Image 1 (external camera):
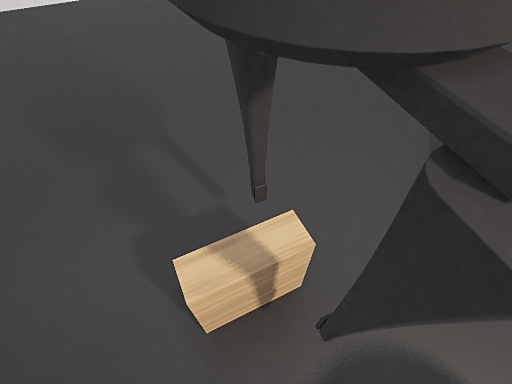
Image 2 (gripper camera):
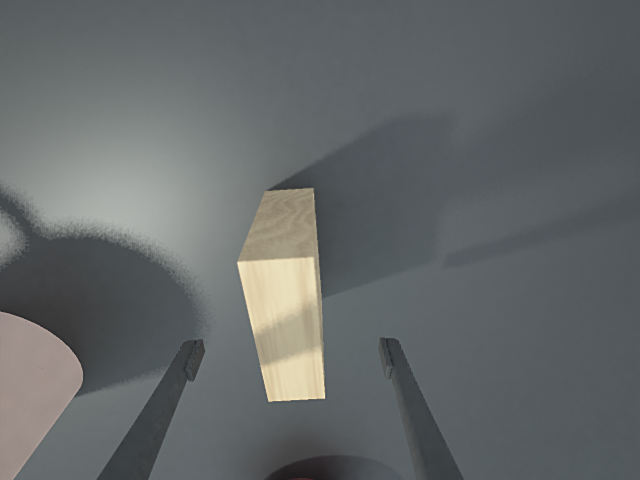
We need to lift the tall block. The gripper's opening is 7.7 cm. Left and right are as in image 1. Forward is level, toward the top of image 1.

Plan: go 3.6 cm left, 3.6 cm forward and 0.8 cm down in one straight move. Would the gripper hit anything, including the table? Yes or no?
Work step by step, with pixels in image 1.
Path of the gripper's tip: (287, 254) to (227, 207)
Height above the table: 4.0 cm to 3.3 cm
After 3.1 cm, a finger hits the tall block at (269, 273).
Answer: Yes
